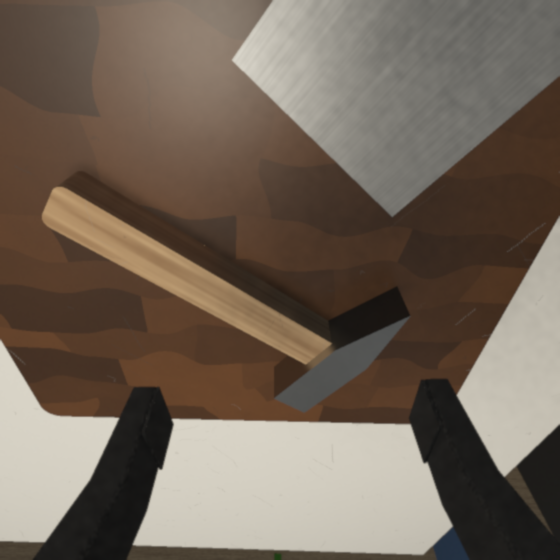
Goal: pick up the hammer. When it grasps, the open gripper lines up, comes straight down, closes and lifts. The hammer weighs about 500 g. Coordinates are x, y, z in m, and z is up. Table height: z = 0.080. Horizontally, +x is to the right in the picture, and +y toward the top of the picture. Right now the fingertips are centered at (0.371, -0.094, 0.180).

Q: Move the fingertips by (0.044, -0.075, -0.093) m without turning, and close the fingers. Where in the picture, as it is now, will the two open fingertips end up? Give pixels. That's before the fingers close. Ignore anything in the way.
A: (290, 348) and (410, 345)

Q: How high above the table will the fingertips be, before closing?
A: 0.007 m

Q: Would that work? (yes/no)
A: no

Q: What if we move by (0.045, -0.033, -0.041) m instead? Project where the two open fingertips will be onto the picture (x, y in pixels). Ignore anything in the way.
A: (295, 371) and (465, 366)

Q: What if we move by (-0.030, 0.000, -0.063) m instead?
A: (136, 288) and (307, 282)

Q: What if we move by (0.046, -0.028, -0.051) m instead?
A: (298, 348) and (463, 343)

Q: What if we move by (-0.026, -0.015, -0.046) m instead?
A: (141, 336) and (316, 331)

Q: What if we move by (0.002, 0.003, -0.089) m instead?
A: (213, 251) and (366, 246)

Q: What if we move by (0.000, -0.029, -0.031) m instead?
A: (197, 383) and (377, 378)

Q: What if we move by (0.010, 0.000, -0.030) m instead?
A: (211, 338) and (415, 332)

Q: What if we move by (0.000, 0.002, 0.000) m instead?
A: (166, 403) and (415, 396)
